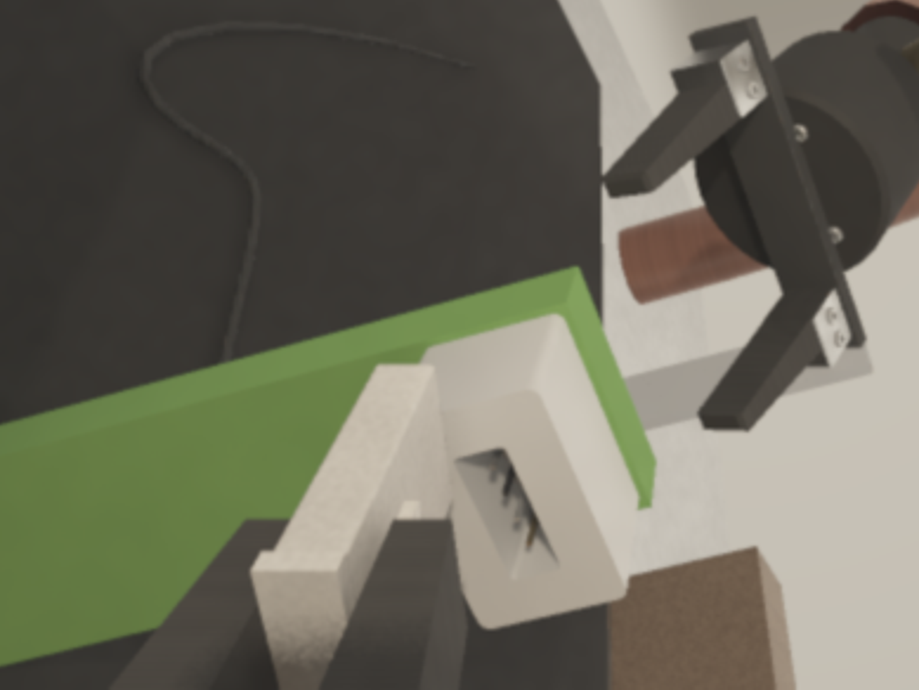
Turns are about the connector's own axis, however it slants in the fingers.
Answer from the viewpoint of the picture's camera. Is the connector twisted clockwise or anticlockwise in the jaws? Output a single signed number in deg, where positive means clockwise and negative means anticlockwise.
0
